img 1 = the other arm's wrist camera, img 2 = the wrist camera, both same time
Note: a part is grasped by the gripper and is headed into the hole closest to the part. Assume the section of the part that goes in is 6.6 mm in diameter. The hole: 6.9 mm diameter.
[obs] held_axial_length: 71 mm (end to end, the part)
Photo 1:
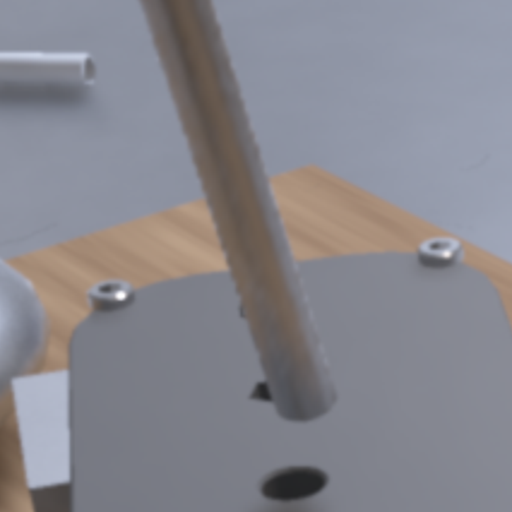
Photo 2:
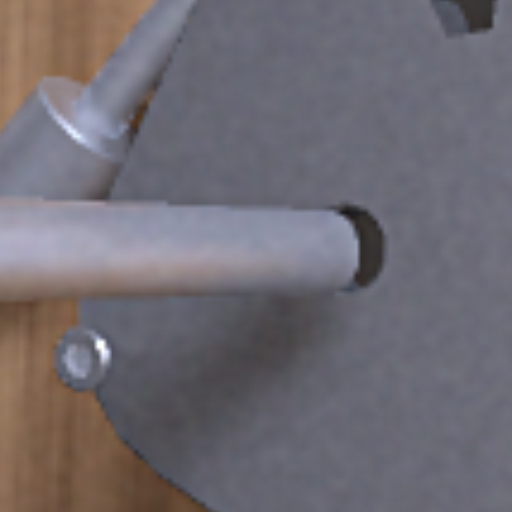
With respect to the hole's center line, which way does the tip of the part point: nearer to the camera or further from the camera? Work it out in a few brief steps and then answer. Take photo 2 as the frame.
If it were straight, the part would be seen about 28° from end-on
It's seen about 38° from end-on
Its back end leans 38 - 28 = 10° further from the camera, so its tip points nearer to the camera
Answer: Nearer
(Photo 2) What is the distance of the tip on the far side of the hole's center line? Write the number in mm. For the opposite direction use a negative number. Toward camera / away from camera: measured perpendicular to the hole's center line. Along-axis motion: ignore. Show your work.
Photo 2: tip at (331, 252), hole at (344, 250)
Photo 1: tip at (308, 407), hole at (292, 483)
Let g be the gap along the axis, d the offset away from photo 2's camera, and s the offset downward in photo 2
s ≈ 0.2 mm
In photo 2 it looks 1.1 mm out along the axis: 0.47 g + 0.88 d = 1.1
In photo 1 it looks 7.6 mm out along the axis: 0.89 g - 0.22 d - 0.41 s = 7.6
Solving: g = 7.9 mm, d = -3.0 mm
Answer: -3.0
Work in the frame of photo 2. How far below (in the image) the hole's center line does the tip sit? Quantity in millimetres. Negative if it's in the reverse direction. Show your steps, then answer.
Tip at (331, 252), hole at (344, 250)
Gap along the axis ≈ 8.0 mm
Pushed straight in, it lands at (377, 253)
Its miss has a component of 2.7 px toward the bottom of the picture
Scale that way ≈ 12.14 px/mm
Offset = 2.7 / 12.14 = 0.2 mm
Answer: 0.2
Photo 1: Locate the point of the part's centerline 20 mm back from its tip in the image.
(254, 241)
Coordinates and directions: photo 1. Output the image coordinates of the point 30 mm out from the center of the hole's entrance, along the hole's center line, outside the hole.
(253, 217)
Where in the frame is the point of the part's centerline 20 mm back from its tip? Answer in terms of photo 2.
(153, 251)
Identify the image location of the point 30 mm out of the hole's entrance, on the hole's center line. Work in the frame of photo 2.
(140, 246)
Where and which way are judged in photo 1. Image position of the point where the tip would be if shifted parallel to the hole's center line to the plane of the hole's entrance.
(317, 474)
